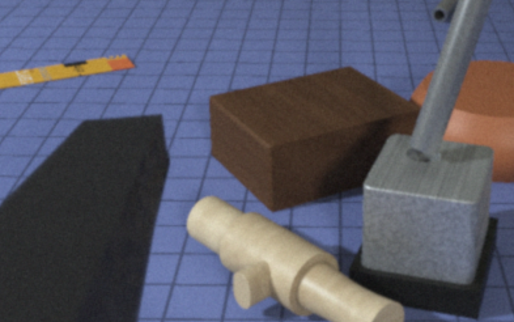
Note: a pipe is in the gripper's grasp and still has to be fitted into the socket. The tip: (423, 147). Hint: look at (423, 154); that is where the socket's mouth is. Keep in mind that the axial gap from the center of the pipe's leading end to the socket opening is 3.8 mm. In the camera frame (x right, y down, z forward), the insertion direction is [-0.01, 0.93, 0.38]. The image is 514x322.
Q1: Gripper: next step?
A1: Swing the pipe's back end 16° to the left and 9° toward the viewer, pivoting on its tip. Shift the pipe 4 mm away from the viewer. Then slide it straight in.
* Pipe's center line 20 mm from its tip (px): (447, 78)
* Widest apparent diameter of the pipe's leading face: 30 px
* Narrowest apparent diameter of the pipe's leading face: 9 px
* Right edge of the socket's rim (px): (440, 155)
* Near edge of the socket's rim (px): (422, 162)
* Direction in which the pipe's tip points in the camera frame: [-0.30, 0.92, 0.25]
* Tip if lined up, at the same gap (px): (423, 141)
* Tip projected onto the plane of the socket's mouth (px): (423, 160)
